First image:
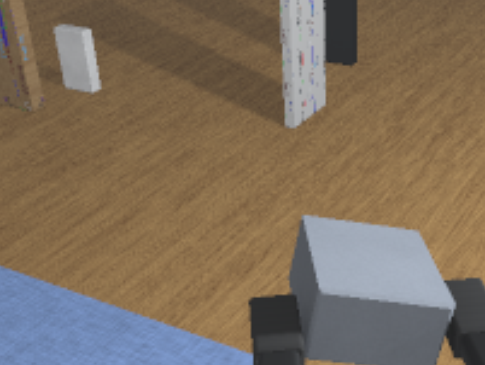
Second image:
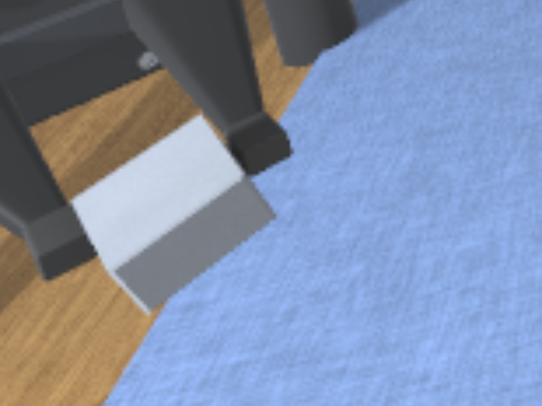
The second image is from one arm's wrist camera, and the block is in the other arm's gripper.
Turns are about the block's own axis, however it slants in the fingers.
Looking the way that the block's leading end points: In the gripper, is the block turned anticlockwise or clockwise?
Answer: Clockwise

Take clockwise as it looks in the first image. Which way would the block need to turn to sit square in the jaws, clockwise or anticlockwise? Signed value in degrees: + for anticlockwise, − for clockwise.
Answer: 14
